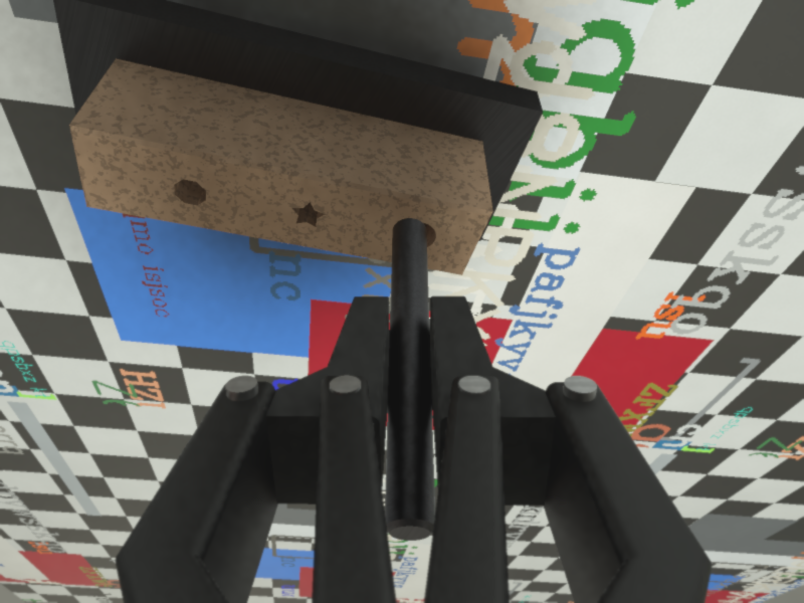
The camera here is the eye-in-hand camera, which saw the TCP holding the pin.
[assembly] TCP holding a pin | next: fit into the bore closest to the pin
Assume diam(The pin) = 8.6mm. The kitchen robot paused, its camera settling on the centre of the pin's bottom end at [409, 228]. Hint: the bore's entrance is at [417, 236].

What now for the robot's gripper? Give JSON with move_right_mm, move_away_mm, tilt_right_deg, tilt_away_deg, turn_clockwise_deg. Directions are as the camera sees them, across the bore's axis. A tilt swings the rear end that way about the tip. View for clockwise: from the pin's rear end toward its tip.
{"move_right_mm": 2.1, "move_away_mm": 8.1, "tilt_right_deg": 0, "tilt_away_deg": 0, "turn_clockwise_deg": 0}
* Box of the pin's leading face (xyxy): [396, 218, 422, 238]
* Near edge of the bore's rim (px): [417, 222]
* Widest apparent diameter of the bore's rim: 37 px
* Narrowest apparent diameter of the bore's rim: 27 px
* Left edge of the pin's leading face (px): [395, 229]
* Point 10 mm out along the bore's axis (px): [418, 262]
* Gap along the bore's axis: 6.1 mm
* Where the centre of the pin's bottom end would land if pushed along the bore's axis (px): [409, 213]
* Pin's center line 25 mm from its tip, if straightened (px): [409, 304]
